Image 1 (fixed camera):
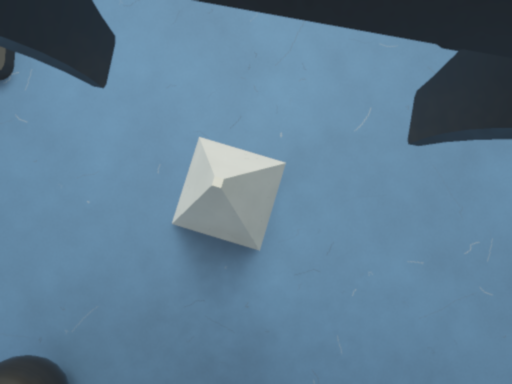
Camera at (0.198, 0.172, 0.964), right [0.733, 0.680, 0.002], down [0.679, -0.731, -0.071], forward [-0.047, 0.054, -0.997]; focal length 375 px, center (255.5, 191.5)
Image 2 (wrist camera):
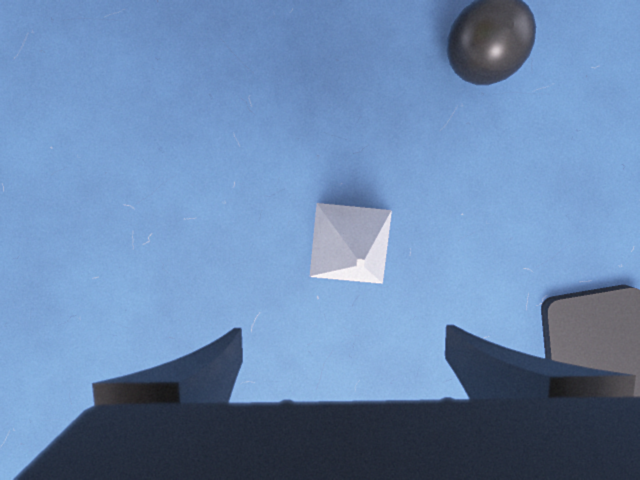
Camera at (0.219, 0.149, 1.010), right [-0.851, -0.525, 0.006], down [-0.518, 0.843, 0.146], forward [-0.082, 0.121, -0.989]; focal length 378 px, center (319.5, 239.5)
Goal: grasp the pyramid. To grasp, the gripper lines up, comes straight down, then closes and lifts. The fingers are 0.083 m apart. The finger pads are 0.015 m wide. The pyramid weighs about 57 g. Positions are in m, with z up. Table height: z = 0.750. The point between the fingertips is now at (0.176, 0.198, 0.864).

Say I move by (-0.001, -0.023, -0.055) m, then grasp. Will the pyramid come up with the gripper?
Yes.

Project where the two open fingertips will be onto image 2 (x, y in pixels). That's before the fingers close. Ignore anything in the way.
(285, 268) and (437, 266)

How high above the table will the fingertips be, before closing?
0.059 m

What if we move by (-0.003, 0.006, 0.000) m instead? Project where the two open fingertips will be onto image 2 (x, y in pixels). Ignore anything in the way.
(240, 359) and (441, 356)

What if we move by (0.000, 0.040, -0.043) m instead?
(221, 369) and (376, 367)
